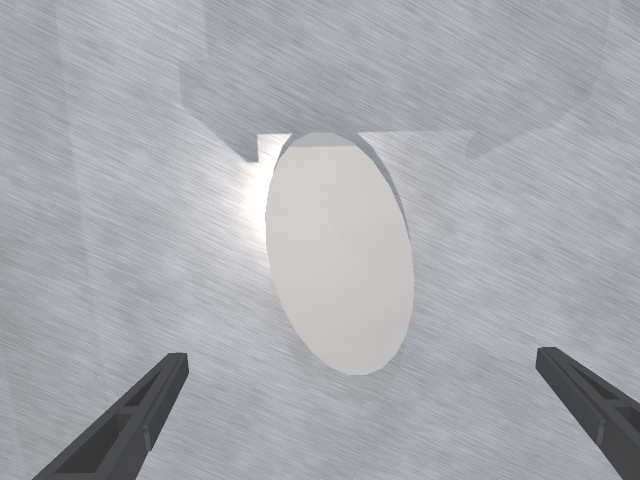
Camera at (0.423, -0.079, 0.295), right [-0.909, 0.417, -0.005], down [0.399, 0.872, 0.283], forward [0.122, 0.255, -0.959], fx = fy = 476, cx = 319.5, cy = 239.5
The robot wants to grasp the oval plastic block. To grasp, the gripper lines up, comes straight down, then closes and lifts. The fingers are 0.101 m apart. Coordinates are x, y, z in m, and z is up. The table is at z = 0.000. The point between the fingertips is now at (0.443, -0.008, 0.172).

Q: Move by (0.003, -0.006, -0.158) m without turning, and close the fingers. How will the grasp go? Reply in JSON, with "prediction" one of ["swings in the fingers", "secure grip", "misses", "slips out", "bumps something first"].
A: {"prediction": "secure grip"}

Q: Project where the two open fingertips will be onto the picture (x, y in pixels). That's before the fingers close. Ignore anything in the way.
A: (249, 218) and (415, 215)

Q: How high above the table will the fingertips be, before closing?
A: 0.014 m

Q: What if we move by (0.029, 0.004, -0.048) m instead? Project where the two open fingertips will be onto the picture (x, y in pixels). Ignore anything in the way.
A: (162, 334) and (416, 330)

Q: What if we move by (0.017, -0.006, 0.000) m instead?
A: (127, 368) and (472, 363)

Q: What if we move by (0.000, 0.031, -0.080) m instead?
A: (266, 325) and (482, 322)
